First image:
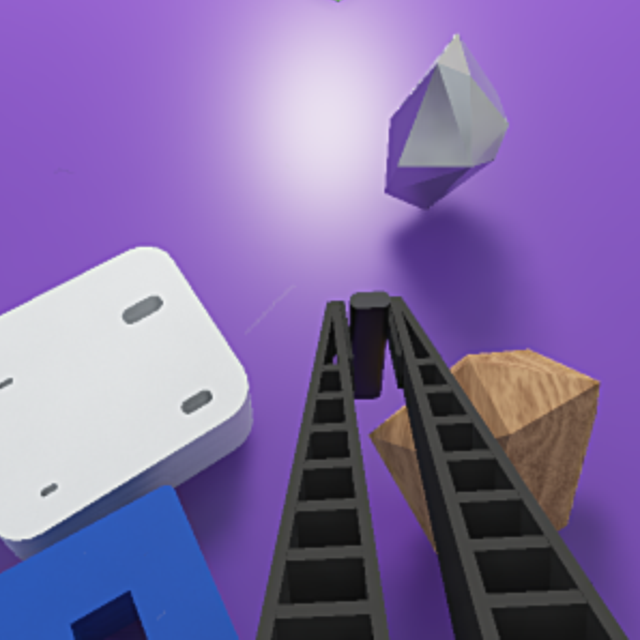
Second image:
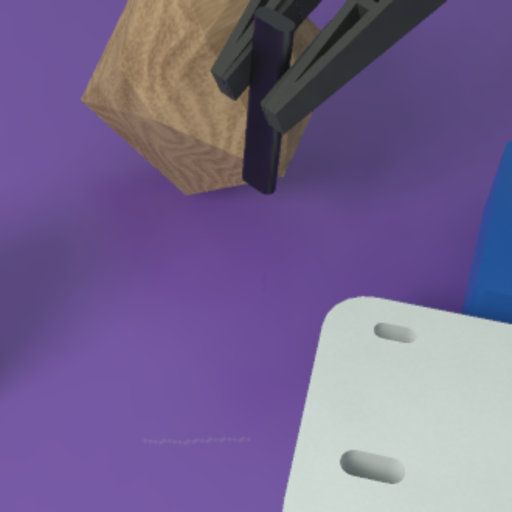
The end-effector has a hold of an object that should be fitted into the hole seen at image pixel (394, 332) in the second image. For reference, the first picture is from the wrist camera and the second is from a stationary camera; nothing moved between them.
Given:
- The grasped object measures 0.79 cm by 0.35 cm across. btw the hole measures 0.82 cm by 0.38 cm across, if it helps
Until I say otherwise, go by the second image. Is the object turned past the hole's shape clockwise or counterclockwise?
clockwise
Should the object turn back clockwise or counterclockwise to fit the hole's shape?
counterclockwise
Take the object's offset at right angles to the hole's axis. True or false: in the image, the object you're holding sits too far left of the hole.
True
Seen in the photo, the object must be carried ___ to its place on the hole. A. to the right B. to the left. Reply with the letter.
A
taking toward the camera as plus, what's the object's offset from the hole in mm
-24 mm
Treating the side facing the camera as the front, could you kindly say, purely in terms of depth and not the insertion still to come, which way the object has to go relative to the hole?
Toward the front
